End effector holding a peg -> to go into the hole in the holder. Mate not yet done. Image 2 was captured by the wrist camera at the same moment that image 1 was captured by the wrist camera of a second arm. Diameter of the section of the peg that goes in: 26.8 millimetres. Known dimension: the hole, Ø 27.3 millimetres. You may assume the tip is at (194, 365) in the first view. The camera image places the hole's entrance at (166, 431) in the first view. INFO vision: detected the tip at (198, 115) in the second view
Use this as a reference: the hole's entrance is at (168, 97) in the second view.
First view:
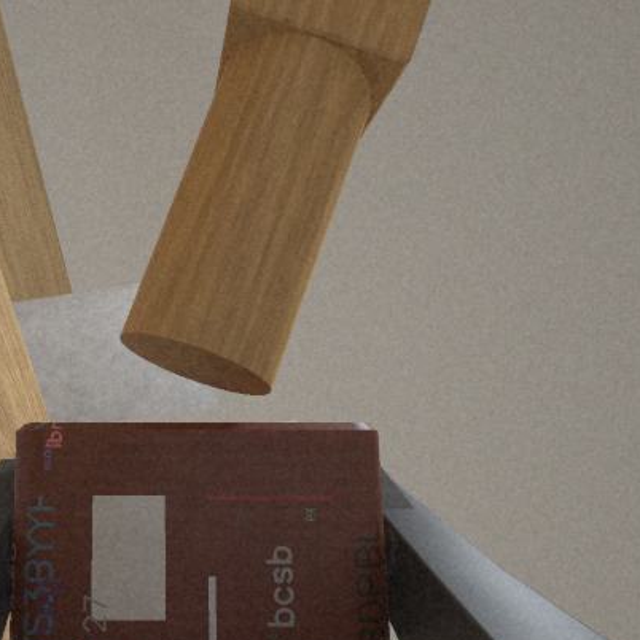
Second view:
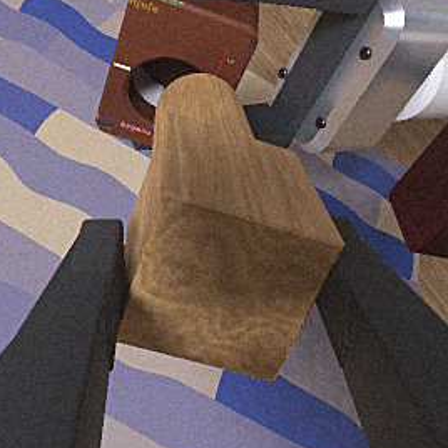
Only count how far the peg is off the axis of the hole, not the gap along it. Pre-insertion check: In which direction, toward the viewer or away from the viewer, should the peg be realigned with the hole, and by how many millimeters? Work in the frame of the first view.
Away from the viewer, 9.5 mm
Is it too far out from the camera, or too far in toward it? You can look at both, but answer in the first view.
Too far in toward the camera, 9.5 mm.
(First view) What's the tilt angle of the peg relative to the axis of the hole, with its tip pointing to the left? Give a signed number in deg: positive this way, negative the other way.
20.6
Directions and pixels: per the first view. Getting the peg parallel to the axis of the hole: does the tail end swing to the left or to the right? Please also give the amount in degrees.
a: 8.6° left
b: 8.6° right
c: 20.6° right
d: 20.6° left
d
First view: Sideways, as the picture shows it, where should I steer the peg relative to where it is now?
Further left
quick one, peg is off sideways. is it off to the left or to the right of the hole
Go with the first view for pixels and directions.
to the right
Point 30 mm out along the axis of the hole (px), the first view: (165, 275)
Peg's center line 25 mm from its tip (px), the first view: (243, 233)
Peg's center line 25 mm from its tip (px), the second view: (202, 144)
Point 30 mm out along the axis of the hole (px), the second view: (155, 158)
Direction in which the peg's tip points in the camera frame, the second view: [-0.02, -0.39, 0.92]
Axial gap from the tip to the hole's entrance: 10.3 mm
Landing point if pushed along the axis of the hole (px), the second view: (201, 96)
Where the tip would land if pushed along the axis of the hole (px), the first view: (194, 426)
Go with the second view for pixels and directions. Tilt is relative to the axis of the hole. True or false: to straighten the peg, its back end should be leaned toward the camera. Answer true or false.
false
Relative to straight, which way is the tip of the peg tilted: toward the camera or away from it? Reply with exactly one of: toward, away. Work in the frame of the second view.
away
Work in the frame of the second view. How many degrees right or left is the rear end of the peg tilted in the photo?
4.0° right.
